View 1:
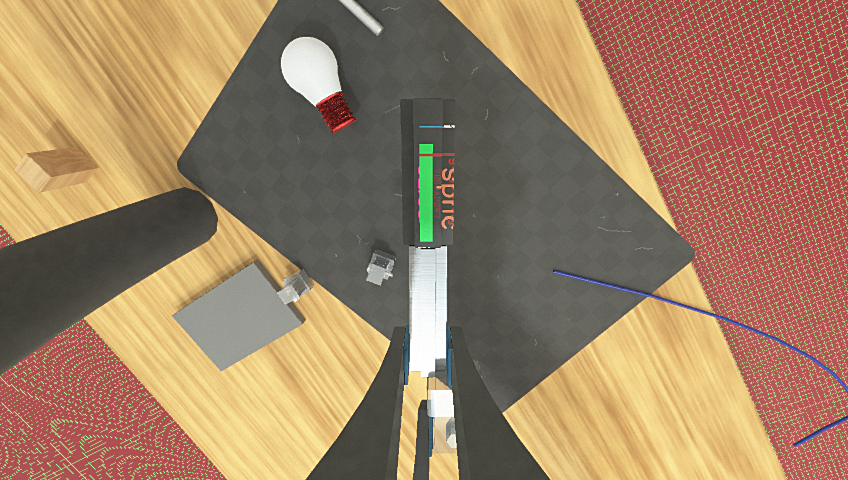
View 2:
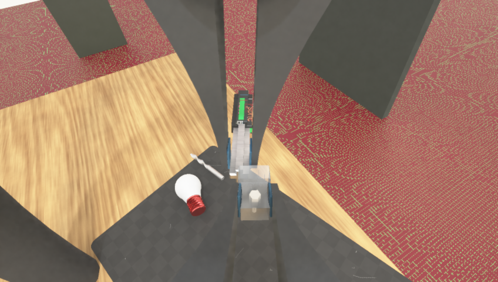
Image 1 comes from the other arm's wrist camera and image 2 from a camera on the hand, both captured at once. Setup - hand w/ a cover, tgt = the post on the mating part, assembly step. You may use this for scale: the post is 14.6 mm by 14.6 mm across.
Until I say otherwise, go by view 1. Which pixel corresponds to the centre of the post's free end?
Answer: (427, 368)

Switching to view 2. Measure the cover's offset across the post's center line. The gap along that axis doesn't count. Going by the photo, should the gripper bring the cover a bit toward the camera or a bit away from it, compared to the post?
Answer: A bit away from the camera, 3 mm.

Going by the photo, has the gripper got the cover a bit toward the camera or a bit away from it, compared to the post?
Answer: A bit toward the camera, 3 mm.

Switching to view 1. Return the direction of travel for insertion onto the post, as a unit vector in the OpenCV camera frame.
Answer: [0.00, -0.97, -0.24]

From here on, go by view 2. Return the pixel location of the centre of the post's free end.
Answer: (239, 177)

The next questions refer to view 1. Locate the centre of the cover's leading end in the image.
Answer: (454, 374)

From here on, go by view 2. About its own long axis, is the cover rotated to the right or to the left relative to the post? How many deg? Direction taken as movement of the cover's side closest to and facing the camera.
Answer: 1 deg left

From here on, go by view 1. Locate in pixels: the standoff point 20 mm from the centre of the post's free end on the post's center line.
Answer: (427, 410)

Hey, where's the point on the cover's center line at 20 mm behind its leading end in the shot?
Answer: (454, 416)

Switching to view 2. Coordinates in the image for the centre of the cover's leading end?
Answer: (253, 175)

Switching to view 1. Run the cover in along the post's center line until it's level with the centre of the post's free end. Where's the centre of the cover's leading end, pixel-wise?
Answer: (454, 373)

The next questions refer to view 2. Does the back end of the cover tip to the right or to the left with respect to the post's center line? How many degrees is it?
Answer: 1 deg right

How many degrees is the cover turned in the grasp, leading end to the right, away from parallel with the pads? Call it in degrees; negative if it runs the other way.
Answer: -1

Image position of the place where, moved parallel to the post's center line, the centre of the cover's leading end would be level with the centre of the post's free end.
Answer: (253, 174)

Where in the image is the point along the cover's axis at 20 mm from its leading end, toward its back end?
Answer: (254, 198)

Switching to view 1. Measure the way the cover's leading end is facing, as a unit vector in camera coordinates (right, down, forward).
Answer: [-0.03, -0.97, -0.24]

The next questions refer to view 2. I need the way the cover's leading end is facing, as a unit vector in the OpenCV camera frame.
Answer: [-0.02, -0.68, 0.73]

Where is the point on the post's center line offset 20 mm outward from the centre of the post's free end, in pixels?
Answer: (237, 200)

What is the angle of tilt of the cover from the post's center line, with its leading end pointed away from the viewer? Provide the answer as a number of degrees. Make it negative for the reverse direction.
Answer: 0

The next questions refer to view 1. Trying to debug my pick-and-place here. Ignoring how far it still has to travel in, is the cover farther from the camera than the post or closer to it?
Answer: Closer

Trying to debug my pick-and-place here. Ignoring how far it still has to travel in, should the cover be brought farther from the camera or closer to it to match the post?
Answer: Farther
